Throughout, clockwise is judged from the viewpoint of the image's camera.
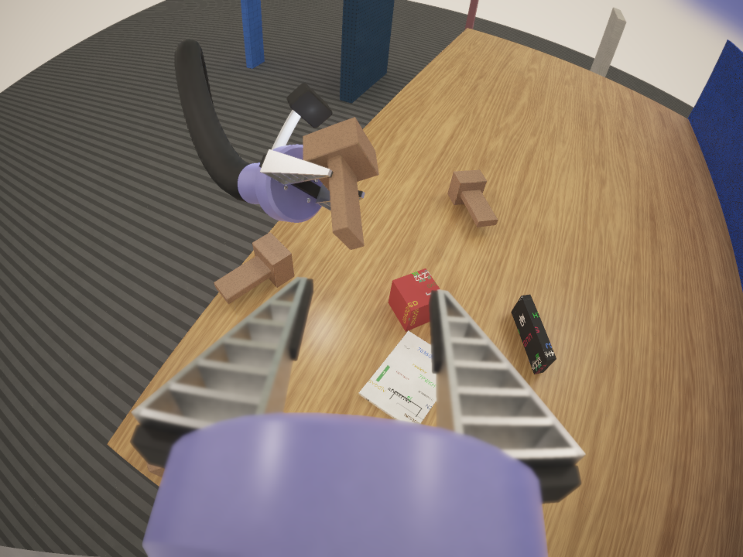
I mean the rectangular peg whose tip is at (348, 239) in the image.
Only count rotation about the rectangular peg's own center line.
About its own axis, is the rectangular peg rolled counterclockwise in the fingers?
No

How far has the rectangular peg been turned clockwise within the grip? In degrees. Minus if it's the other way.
16
